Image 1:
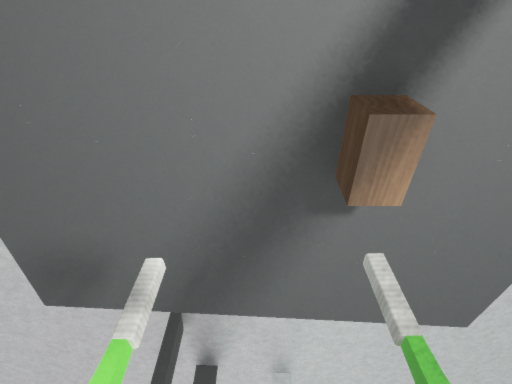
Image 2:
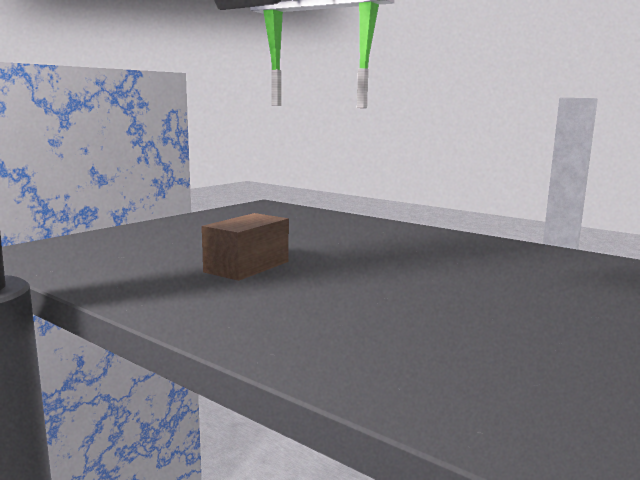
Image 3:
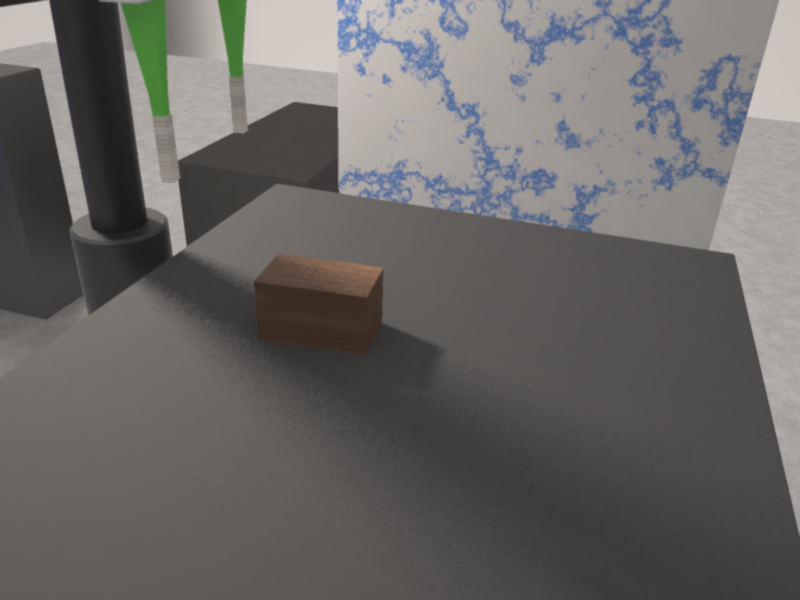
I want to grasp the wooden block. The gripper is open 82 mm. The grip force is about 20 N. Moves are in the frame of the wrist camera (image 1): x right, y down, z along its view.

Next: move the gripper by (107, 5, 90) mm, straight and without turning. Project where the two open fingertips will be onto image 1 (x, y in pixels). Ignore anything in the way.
(347, 237) and (459, 234)

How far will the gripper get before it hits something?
All the way
